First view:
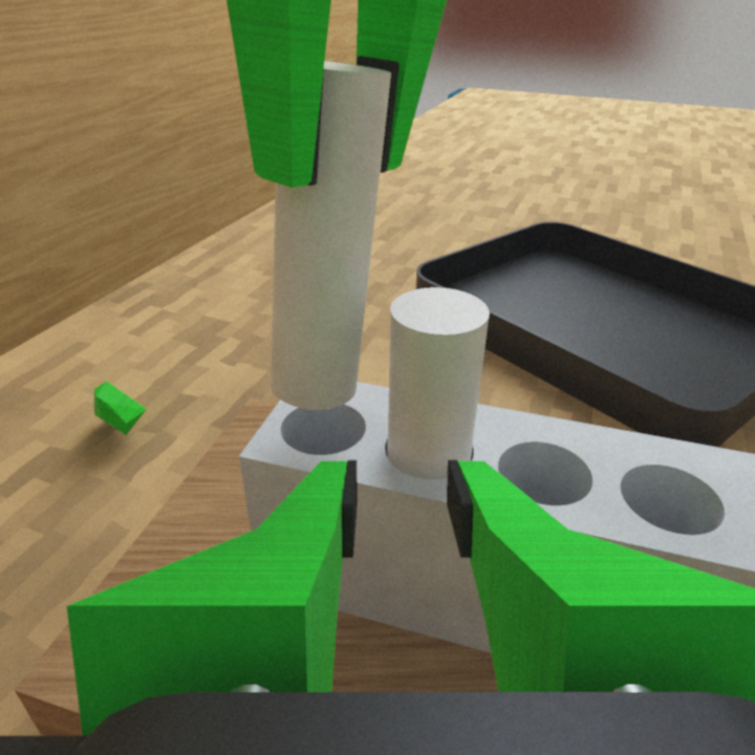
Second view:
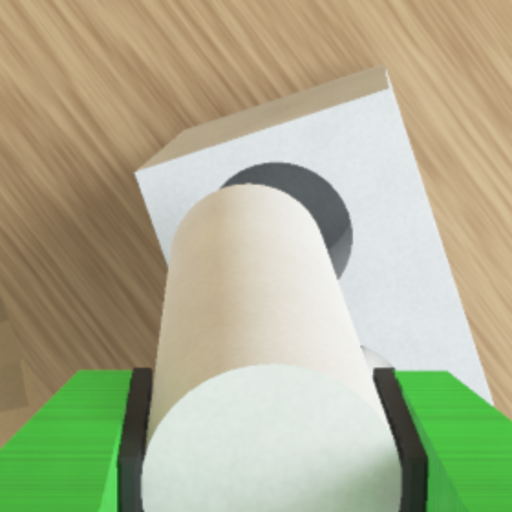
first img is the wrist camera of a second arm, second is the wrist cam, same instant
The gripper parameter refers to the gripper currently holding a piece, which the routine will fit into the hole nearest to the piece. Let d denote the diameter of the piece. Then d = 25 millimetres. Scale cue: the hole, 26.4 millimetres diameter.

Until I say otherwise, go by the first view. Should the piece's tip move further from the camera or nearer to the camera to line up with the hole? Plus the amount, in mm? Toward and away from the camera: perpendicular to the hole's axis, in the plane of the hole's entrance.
Further, 2.8 mm
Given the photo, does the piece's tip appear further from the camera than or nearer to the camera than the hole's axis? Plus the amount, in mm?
Nearer, 2.8 mm
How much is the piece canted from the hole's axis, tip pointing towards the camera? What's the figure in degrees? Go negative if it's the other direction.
+4
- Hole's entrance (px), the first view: (323, 426)
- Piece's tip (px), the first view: (313, 388)
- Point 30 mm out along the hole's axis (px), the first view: (319, 343)
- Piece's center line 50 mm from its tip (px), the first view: (325, 218)
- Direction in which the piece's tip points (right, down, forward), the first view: [-0.11, 0.86, 0.50]
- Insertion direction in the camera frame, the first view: [-0.01, 0.83, 0.56]
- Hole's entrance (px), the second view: (277, 236)
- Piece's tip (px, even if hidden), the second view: (247, 258)
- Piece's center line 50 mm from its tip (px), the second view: (258, 364)
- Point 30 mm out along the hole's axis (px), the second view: (263, 277)
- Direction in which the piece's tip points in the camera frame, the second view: [0.00, -0.22, 0.98]
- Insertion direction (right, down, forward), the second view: [0.12, -0.18, 0.98]
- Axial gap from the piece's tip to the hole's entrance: 16.6 mm
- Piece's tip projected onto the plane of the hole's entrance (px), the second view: (256, 237)
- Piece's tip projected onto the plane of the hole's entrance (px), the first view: (316, 433)
